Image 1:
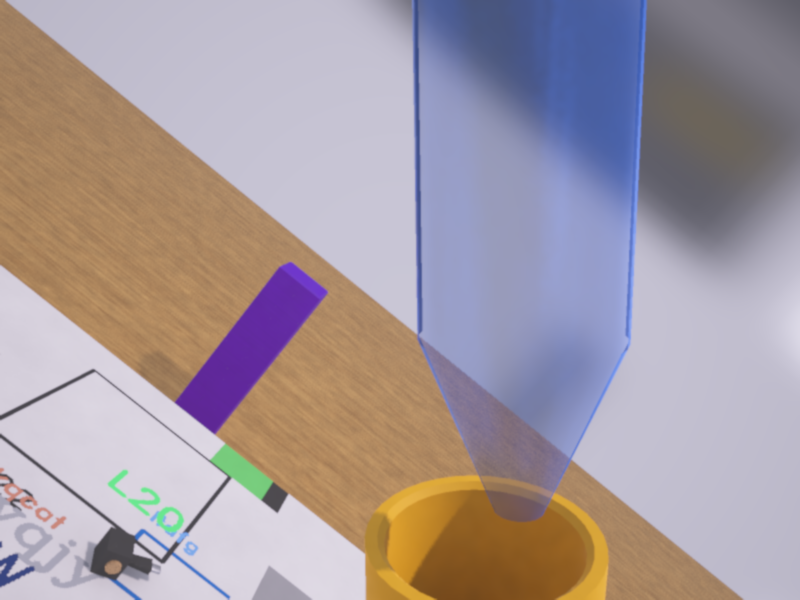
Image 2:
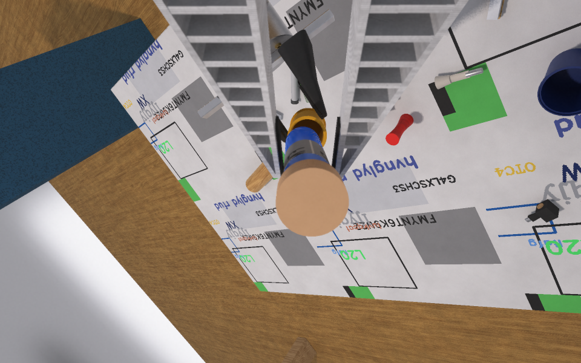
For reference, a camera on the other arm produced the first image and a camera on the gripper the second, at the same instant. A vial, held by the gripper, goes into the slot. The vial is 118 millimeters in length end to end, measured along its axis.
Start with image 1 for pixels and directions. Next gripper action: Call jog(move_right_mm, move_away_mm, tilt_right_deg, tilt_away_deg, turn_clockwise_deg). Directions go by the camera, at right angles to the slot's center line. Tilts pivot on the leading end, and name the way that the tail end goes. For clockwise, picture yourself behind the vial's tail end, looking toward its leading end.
jog(-3.5, 0.7, 2, -4, 0)
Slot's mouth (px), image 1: (484, 536)
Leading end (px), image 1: (518, 509)
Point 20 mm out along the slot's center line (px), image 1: (490, 359)
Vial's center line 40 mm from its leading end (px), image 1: (524, 110)
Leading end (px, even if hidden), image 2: (301, 138)
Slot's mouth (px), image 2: (307, 135)
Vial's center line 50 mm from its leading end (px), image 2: (304, 156)
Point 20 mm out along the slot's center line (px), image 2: (306, 140)
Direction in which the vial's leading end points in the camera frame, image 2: [0.00, -0.30, 0.96]
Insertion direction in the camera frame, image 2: [0.05, -0.25, 0.97]
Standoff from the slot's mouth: 4 mm
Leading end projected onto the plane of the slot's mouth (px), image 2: (301, 137)
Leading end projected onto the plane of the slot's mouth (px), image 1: (517, 542)

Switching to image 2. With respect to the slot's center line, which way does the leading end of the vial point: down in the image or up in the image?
Up
